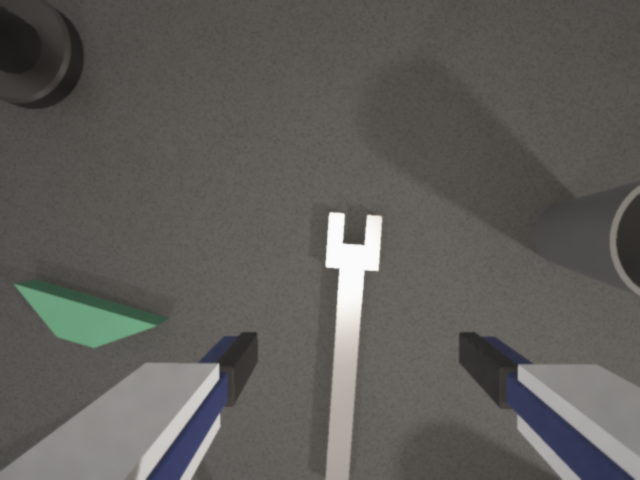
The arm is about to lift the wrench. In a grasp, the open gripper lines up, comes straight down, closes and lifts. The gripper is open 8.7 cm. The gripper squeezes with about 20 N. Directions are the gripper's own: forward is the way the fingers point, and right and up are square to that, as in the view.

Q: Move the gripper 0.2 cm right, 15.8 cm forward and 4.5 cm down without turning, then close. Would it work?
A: Yes

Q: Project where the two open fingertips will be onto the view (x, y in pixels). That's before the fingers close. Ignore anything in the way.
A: (297, 338) and (399, 338)
